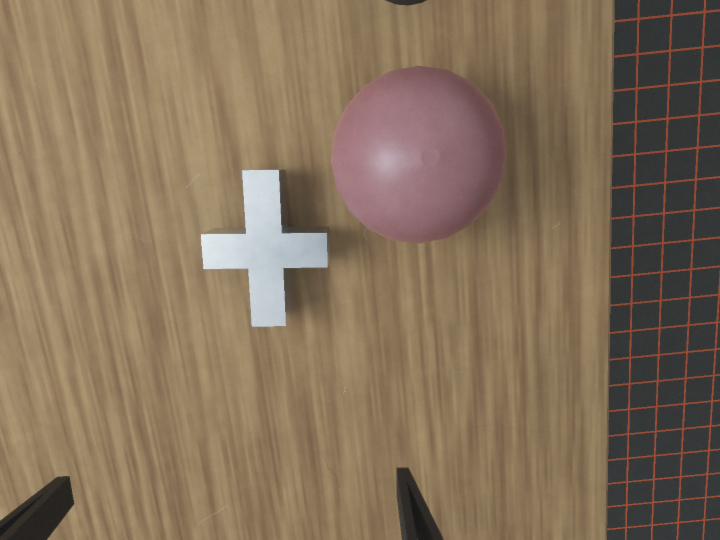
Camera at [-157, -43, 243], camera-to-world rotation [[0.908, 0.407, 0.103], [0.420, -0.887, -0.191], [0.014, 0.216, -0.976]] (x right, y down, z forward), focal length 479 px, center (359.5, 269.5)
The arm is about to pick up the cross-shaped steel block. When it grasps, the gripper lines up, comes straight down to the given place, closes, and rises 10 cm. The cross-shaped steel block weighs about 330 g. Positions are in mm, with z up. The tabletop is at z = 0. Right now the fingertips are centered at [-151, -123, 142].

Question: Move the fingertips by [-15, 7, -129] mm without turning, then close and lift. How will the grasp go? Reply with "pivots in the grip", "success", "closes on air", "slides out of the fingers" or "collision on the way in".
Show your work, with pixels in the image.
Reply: Open fingertips: [196, 294] and [352, 291]
Their height above the table: 14 mm
Way in: clear.
The fingers overlap it by 9 mm from their tips.
Width at the pads: 15 mm
Once gripped, the pads press on it head-on.
Weight: about 330 g
Center of mass: [268, 246], 23 mm horizontally from the middle of where it's gripped
The pads can hold that.
Answer: success

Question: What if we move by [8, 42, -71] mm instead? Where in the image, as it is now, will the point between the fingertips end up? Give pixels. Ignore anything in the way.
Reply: [342, 275]

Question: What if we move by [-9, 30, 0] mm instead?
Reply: [246, 365]

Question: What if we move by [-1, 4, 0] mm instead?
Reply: [236, 472]
